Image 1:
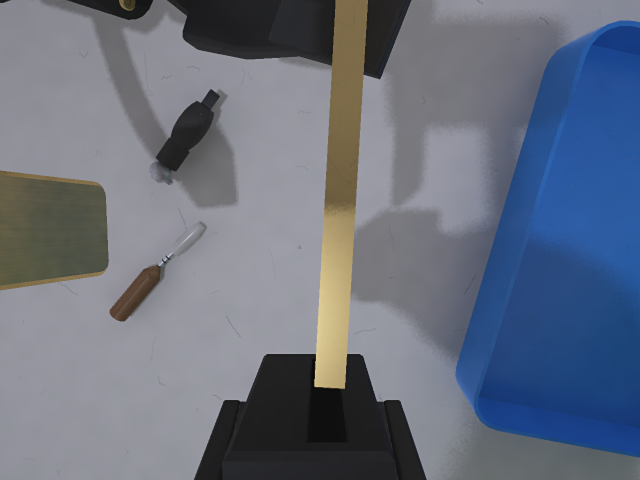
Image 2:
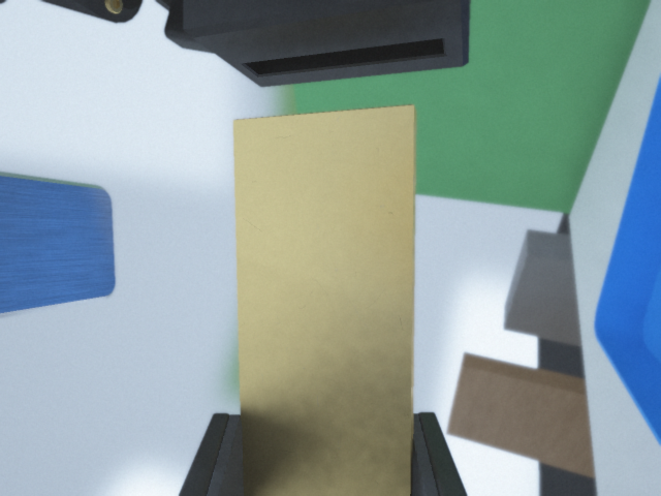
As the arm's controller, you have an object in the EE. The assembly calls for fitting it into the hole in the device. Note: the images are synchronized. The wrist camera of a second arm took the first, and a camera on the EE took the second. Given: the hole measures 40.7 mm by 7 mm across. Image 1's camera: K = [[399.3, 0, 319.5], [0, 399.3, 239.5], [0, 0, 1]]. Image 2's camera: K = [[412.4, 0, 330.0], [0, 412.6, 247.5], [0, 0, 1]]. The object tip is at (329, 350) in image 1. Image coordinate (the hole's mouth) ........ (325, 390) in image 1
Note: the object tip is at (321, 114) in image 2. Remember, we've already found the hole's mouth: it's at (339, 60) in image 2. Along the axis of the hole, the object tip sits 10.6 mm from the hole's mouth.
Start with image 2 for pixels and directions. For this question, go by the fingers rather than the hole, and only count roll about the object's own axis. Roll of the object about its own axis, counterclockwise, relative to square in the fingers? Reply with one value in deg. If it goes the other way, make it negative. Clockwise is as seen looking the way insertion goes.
17
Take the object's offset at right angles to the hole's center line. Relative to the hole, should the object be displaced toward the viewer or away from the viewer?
Toward the viewer
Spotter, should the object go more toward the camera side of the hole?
Yes
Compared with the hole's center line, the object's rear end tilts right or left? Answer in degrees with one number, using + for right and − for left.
2
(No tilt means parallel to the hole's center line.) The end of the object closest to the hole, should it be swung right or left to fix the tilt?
It should be swung right.
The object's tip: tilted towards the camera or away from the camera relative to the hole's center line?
towards
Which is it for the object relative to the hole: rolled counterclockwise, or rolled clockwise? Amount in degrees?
clockwise, 1 degree
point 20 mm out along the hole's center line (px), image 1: (325, 303)
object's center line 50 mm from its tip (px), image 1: (342, 114)
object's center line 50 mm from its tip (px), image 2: (323, 348)
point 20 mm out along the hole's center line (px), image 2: (337, 158)
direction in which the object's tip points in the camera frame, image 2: [-0.01, -1.00, -0.08]
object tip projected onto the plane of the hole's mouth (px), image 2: (322, 63)
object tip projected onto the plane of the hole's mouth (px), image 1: (329, 398)
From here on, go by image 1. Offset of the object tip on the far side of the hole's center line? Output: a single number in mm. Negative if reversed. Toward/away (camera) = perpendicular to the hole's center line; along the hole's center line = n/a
-4
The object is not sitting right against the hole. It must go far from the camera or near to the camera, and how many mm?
Far from the camera, by 4 mm.
